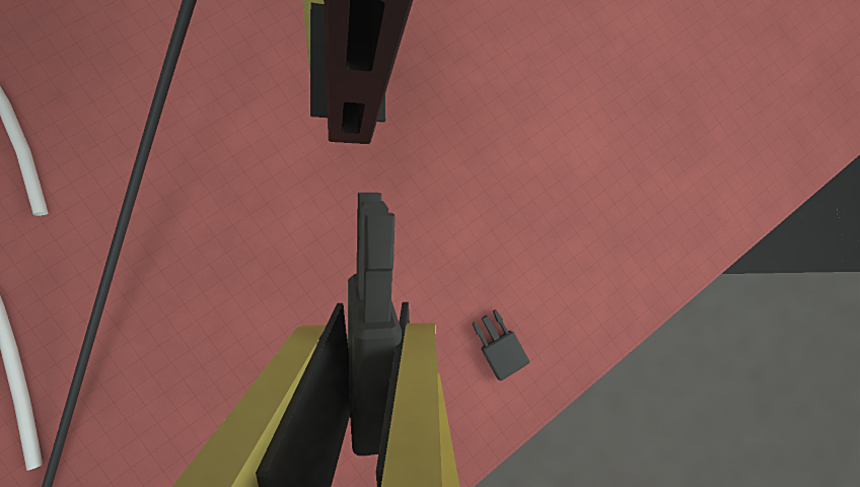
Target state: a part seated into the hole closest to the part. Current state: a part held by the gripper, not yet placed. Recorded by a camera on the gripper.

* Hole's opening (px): (362, 39)
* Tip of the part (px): (374, 202)
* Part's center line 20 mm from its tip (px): (371, 315)
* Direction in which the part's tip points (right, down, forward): [0.07, -0.95, -0.30]
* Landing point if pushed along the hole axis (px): (372, 38)
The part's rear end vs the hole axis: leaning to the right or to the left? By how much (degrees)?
2° left
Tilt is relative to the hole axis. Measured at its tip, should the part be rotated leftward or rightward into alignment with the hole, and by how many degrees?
Leftward, 2°
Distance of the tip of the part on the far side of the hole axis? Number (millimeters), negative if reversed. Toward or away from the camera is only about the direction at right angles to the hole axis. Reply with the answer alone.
-0.6
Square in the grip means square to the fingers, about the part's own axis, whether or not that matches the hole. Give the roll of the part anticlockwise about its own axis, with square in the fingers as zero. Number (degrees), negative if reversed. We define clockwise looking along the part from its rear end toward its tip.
-14
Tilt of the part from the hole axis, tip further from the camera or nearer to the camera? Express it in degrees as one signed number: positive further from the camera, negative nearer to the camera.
-22
